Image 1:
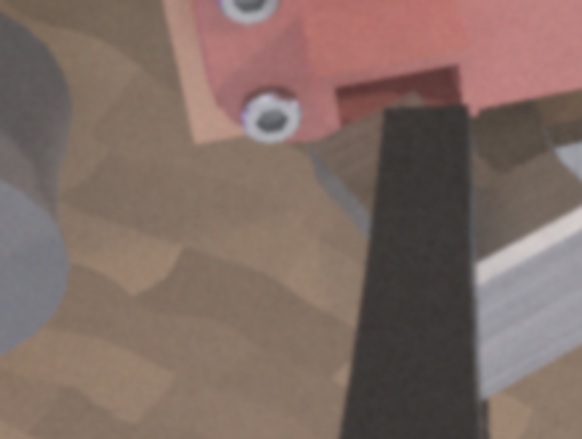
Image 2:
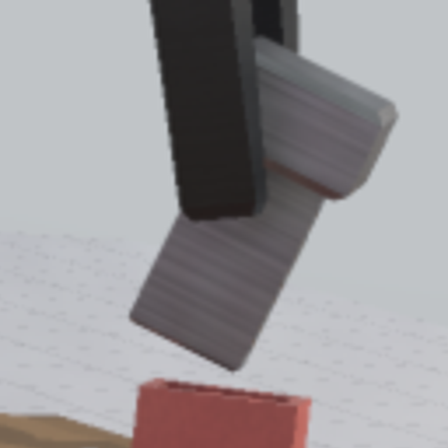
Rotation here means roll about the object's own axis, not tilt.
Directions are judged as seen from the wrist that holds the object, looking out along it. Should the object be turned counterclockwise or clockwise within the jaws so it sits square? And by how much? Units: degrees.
3 degrees clockwise
